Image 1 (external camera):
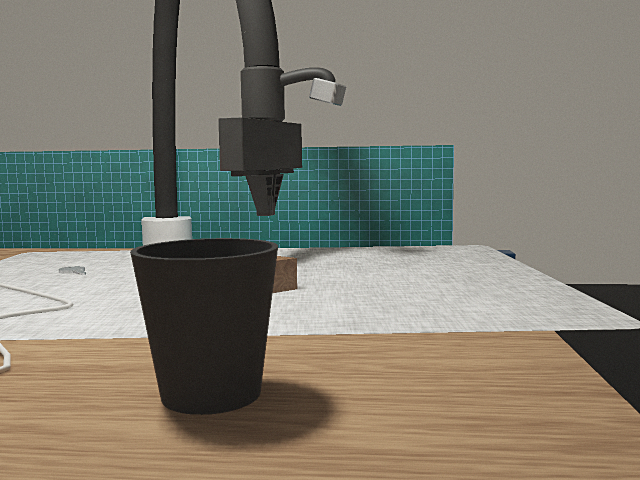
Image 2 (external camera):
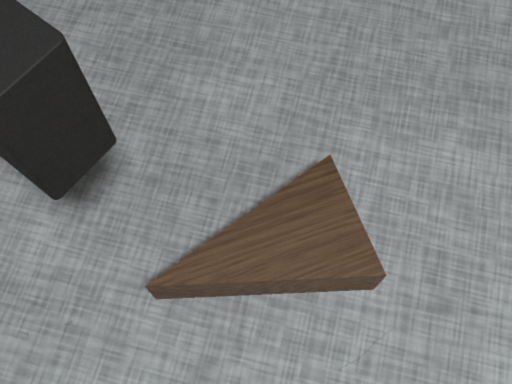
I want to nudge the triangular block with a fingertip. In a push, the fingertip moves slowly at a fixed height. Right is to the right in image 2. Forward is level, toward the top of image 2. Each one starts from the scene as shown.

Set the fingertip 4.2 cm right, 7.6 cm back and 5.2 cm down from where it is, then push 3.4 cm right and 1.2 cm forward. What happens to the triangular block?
It slides along with almost no turn.

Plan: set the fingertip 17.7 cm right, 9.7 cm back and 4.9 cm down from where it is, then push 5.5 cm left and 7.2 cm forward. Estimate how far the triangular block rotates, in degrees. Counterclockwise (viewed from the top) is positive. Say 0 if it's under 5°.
51

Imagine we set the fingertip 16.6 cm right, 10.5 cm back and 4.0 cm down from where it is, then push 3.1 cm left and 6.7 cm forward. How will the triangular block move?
It slides, and turns counterclockwise by about 35° (seen from above).

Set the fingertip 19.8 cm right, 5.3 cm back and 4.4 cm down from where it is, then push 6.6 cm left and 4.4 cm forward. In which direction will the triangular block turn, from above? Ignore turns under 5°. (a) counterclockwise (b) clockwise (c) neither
a

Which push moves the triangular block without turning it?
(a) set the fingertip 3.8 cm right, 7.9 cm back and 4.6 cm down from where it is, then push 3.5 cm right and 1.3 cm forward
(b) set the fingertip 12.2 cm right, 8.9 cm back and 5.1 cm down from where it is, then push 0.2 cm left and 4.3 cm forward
(a)
